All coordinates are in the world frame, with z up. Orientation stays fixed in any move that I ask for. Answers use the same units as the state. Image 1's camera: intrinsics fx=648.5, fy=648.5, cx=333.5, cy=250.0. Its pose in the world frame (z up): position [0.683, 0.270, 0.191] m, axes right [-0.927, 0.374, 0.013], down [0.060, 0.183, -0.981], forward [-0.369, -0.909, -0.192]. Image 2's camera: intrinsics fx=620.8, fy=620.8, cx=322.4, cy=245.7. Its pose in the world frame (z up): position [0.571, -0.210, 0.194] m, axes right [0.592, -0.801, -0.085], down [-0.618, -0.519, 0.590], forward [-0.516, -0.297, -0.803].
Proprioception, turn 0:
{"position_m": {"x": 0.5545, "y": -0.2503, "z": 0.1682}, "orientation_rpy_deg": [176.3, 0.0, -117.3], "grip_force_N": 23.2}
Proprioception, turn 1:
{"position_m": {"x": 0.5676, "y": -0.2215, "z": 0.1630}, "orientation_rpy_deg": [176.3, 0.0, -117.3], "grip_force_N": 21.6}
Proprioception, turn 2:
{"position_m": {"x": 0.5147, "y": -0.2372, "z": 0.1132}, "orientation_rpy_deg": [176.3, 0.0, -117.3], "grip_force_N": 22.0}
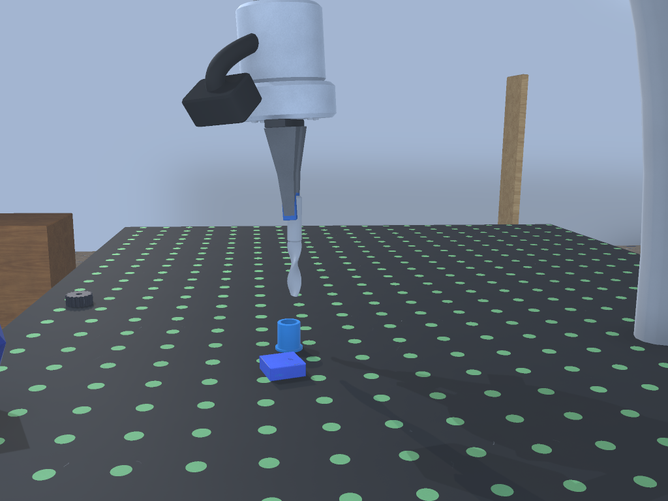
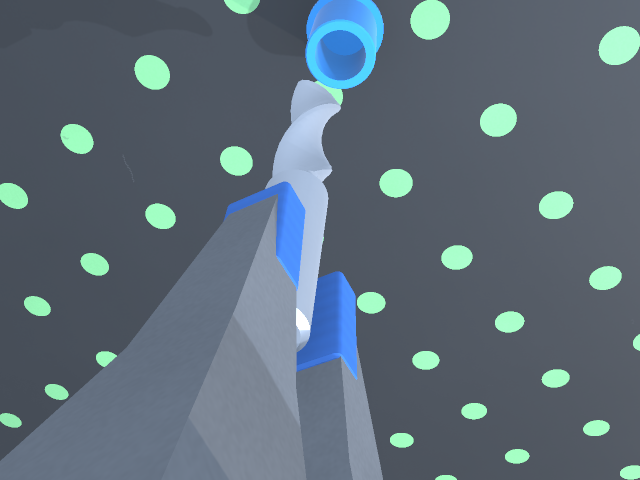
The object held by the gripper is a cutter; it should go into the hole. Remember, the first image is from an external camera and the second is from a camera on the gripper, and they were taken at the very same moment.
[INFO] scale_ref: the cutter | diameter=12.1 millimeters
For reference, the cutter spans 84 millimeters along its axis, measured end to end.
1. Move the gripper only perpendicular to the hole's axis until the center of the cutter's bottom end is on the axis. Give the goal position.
{"x": 0.5188, "y": -0.2392, "z": 0.1132}
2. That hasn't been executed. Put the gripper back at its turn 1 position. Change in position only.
{"x": 0.0529, "y": 0.0157, "z": 0.0498}
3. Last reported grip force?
22.0 N
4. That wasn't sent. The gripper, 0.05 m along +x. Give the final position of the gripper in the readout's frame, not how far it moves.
{"x": 0.5647, "y": -0.2372, "z": 0.1132}
